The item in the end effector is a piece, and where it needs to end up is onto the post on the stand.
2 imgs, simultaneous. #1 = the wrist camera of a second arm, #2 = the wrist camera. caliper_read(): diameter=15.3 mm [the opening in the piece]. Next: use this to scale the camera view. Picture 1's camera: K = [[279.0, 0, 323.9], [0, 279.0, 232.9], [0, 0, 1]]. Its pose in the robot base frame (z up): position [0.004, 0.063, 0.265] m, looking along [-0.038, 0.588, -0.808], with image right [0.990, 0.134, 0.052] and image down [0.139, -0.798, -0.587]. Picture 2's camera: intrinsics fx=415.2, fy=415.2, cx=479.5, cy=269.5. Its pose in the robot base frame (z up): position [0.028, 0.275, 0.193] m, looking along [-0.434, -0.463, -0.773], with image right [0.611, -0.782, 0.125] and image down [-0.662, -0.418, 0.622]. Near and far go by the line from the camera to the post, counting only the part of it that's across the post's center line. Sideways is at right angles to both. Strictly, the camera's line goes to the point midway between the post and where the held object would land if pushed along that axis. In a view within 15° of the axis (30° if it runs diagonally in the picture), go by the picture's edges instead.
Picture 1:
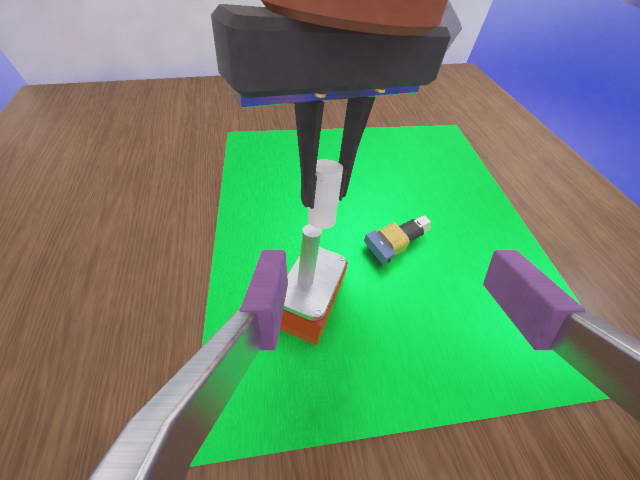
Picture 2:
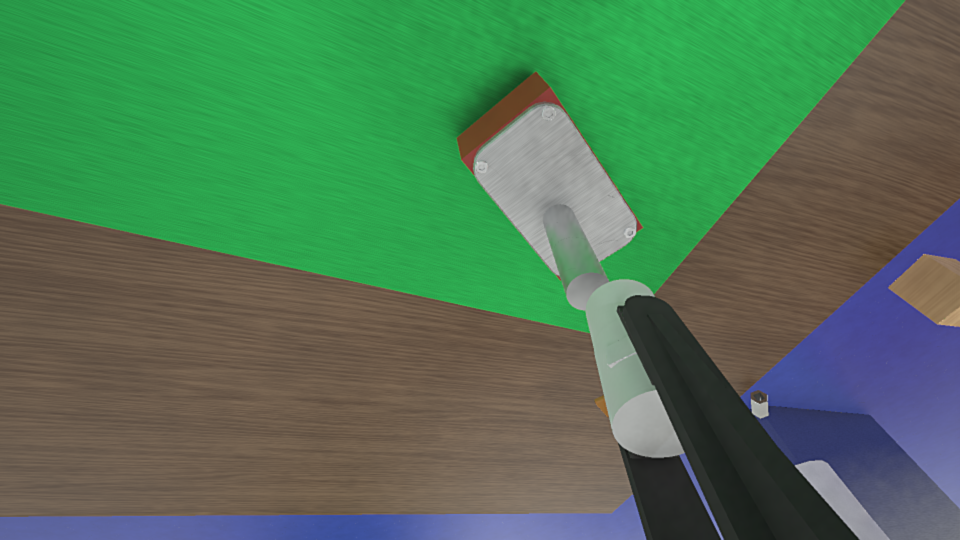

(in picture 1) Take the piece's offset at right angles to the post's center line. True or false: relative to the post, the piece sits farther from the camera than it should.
False
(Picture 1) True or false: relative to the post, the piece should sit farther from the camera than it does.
True
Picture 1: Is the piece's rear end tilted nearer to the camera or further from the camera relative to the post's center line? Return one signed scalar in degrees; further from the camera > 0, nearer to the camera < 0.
4
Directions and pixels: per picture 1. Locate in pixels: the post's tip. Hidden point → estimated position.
[312, 230]
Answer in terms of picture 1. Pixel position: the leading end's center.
[321, 220]
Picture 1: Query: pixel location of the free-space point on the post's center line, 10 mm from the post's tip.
[313, 220]
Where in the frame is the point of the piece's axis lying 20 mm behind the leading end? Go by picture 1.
[324, 196]
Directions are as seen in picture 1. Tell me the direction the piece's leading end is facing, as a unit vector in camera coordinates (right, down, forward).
[-0.09, 0.78, 0.62]
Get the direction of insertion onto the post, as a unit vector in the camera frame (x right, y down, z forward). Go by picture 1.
[-0.13, 0.73, 0.67]
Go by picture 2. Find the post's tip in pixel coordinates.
[588, 292]
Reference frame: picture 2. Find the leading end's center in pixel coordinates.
[620, 308]
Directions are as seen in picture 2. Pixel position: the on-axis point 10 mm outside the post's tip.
[596, 310]
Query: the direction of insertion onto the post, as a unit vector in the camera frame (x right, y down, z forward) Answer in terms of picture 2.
[0.01, -0.49, 0.87]
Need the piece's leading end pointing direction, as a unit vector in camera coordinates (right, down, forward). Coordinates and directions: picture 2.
[0.09, -0.49, 0.87]
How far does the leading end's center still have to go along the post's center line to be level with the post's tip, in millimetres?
13.2 mm
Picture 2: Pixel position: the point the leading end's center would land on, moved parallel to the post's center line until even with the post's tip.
[608, 284]
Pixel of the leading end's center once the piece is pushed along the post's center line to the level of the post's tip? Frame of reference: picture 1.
[319, 234]
